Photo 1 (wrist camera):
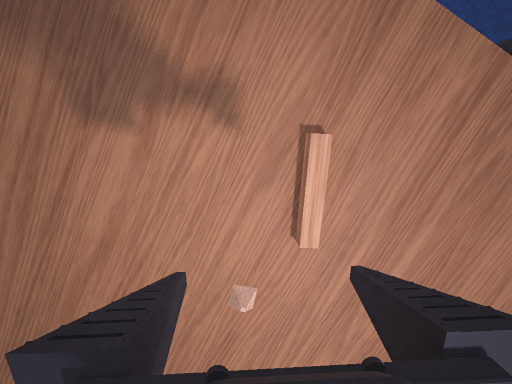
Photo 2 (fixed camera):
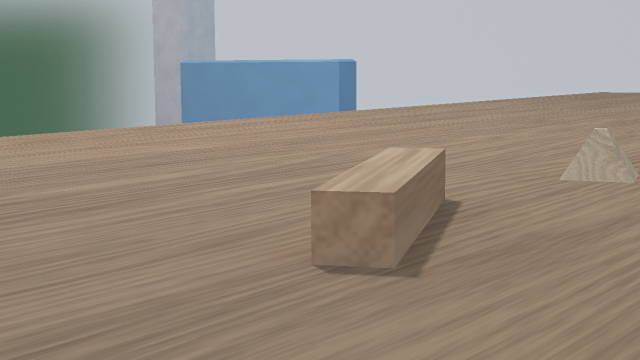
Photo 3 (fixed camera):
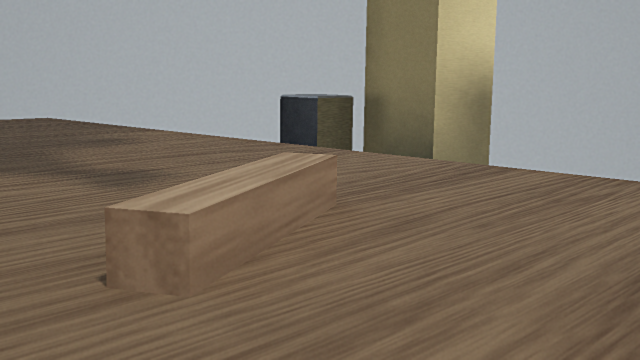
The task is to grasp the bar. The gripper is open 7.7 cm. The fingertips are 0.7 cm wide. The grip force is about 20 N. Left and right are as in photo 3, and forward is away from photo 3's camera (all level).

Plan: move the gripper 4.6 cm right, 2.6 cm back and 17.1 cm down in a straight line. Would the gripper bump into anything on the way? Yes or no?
Yes
